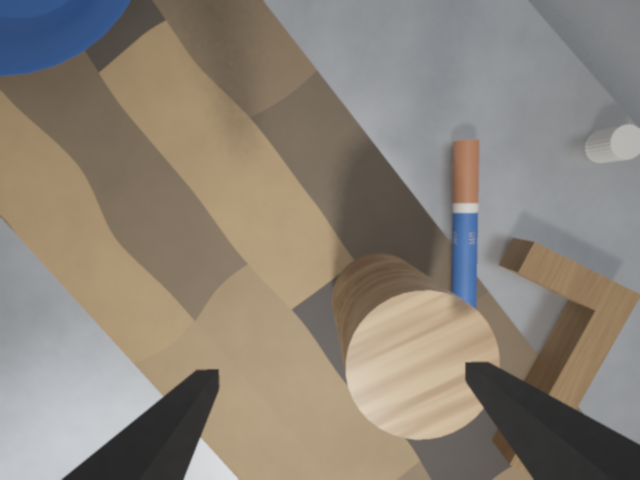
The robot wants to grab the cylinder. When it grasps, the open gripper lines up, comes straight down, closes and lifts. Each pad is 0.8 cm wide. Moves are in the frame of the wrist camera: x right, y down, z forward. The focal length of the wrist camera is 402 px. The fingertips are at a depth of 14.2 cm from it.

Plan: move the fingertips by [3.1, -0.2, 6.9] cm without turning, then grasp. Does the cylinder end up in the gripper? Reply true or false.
true

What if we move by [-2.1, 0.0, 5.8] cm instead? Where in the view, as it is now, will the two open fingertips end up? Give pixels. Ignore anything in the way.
[205, 337] and [380, 333]

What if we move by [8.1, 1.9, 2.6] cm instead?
[430, 401] and [635, 395]

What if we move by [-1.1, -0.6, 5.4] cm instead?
[223, 327] and [402, 323]

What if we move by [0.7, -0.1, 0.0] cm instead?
[239, 375] and [485, 368]

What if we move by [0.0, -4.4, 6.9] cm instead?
[252, 248] and [417, 244]

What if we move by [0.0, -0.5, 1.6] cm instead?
[229, 351] and [450, 345]

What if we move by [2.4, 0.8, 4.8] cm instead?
[296, 359] and [479, 354]
